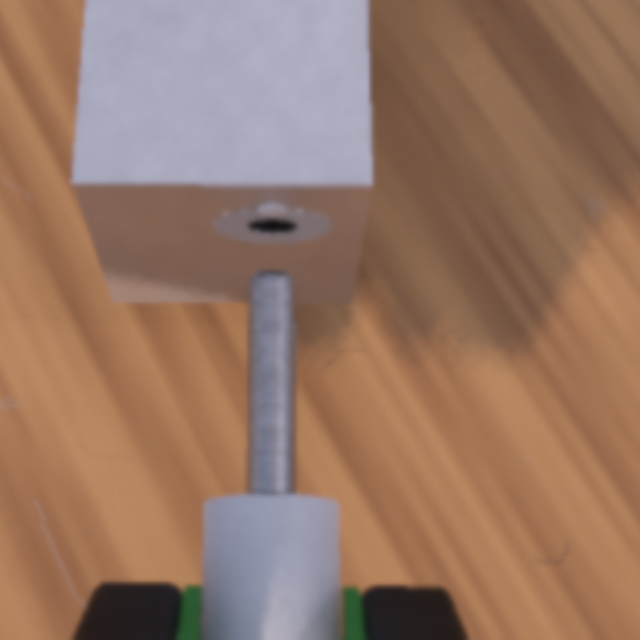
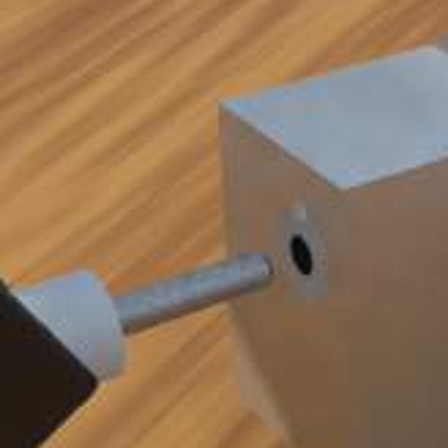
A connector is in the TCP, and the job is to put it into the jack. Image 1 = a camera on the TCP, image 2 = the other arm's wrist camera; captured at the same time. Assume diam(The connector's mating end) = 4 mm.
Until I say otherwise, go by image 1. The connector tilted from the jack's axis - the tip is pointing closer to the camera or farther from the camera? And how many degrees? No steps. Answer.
0 degrees

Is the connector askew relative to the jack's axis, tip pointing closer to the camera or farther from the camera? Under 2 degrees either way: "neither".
neither

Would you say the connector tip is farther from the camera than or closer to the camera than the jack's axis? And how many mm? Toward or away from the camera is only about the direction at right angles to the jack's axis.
0 mm
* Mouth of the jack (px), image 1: (272, 225)
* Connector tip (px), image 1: (272, 274)
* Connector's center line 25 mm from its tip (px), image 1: (271, 603)
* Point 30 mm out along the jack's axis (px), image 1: (269, 614)
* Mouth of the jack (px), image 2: (301, 255)
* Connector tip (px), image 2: (265, 266)
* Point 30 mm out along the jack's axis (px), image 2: (20, 349)
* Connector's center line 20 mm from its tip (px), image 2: (79, 330)
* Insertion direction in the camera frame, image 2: [0.79, -0.27, 0.56]
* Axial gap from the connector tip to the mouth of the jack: 4 mm
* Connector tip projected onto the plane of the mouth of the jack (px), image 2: (301, 254)
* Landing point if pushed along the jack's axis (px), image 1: (272, 225)

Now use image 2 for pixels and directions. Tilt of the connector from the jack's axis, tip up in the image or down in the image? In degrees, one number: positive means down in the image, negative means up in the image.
0
